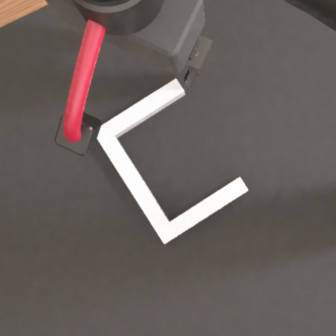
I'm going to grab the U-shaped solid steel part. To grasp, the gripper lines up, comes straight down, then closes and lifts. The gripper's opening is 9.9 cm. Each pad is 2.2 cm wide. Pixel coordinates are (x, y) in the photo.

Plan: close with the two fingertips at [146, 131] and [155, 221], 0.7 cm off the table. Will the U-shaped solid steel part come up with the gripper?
No.
